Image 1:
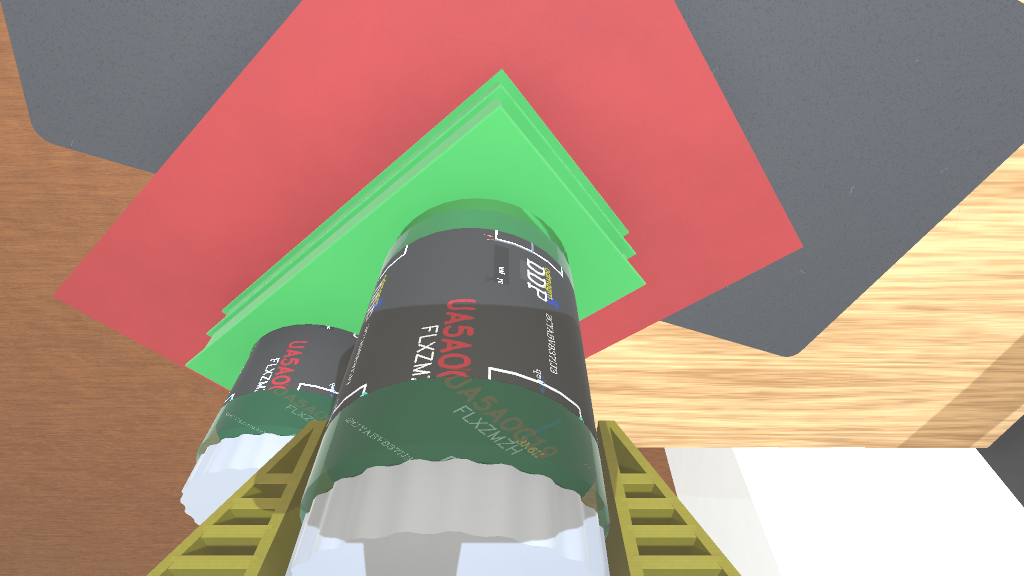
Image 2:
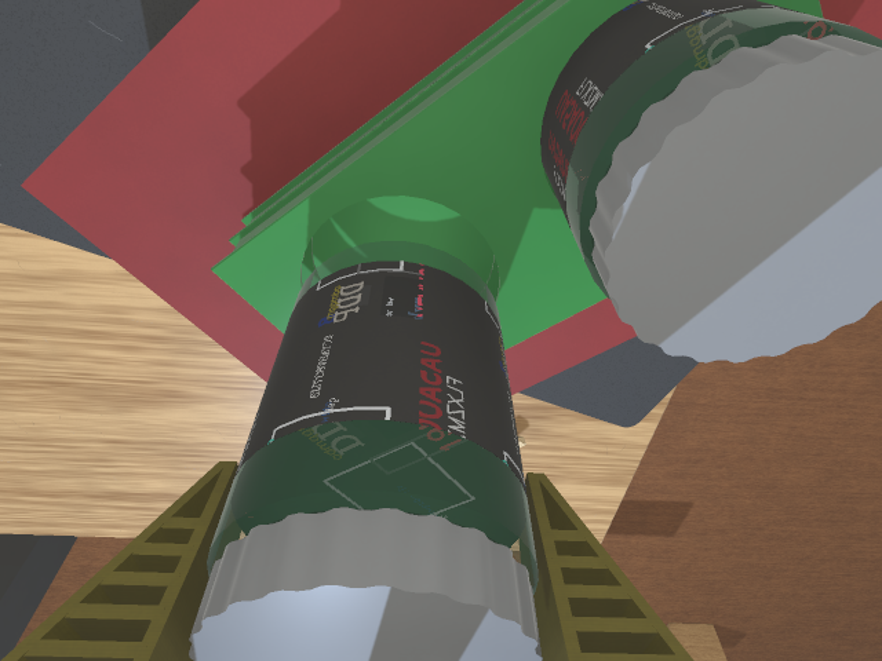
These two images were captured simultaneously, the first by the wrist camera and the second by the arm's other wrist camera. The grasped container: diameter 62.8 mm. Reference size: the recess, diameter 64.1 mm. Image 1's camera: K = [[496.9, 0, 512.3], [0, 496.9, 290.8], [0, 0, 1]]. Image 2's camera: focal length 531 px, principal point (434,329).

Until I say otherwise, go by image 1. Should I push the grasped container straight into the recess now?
Not yet. Shift the grasped container 5.3 mm farther from the camera. Then guide it straight in.
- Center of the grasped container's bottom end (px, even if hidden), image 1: (477,289)
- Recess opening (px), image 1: (480,277)
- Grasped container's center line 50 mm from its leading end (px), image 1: (467,412)
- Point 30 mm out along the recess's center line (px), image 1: (475,336)
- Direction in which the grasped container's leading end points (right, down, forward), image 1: [0.00, -0.63, 0.78]
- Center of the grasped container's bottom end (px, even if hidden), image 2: (397,326)
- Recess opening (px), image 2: (400,288)
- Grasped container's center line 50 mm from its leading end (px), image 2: (386,457)
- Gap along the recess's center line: 13.1 mm
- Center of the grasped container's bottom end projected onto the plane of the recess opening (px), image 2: (399,302)
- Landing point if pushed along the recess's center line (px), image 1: (479,265)
